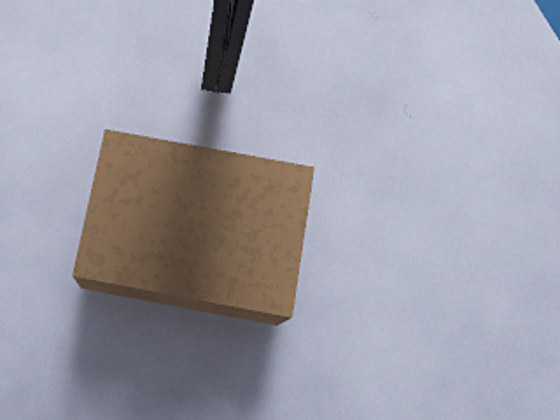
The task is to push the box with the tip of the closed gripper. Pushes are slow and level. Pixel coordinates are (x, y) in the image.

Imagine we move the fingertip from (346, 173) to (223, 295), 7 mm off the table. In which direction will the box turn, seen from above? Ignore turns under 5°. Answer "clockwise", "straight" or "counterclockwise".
clockwise
